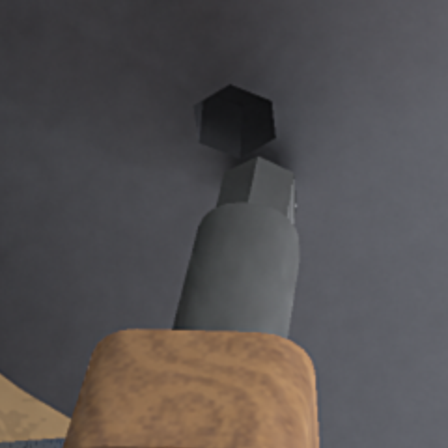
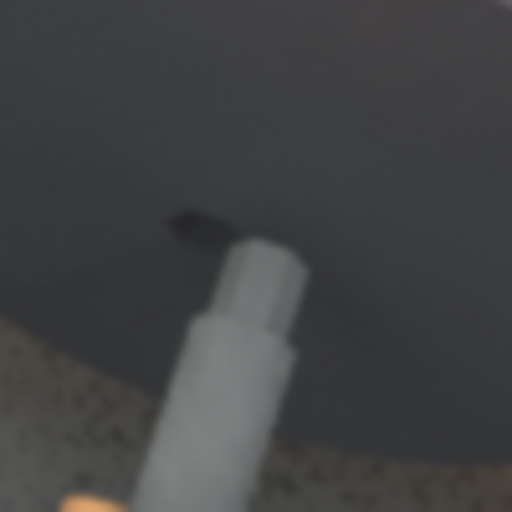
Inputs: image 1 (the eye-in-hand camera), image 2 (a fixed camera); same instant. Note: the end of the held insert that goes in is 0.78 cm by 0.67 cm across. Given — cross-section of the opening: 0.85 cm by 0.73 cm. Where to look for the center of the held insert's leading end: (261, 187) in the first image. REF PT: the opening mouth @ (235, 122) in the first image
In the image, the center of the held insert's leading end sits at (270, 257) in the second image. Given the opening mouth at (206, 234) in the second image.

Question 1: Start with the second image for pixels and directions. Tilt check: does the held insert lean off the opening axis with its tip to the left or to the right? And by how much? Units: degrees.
1 degree left
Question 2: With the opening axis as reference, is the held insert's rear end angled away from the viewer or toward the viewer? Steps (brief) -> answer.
If it were straight, the held insert would be seen about 61° from end-on
It's seen about 67° from end-on
Its rear end leans 67 - 61 = 6° away from the viewer, so its tip points toward the viewer
=> away
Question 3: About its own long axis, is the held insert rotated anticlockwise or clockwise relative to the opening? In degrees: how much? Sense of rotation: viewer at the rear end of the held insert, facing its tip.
2 degrees clockwise
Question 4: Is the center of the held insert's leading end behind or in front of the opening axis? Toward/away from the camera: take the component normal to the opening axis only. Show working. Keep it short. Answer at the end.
The second image: tip at (270, 257), opening at (206, 234)
The first image: tip at (261, 187), opening at (235, 122)
Let g be the gap along the axis, d the offset away from the second image's camera, and s the offset to the right in the second image
s ≈ 6.6 mm
In the second image it looks -0.2 mm out along the axis: 0.88 g + 0.48 d = -0.2
In the first image it looks 2.9 mm across the axis (right is positive): -1.0 d + 0.04 s = 2.9
Solving: g = 1.2 mm, d = -2.6 mm
=> in front
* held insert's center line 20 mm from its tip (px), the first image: (232, 330)
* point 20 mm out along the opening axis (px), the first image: (227, 257)
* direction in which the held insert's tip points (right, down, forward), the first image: [0.05, -0.63, 0.78]
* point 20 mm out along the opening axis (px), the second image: (142, 410)
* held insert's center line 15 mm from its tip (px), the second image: (224, 397)
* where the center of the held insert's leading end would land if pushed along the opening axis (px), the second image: (274, 246)
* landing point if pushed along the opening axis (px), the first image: (261, 179)
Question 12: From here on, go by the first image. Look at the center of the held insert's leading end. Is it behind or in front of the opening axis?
behind
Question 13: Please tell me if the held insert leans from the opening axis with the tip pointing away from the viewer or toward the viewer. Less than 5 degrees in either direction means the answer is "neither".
neither
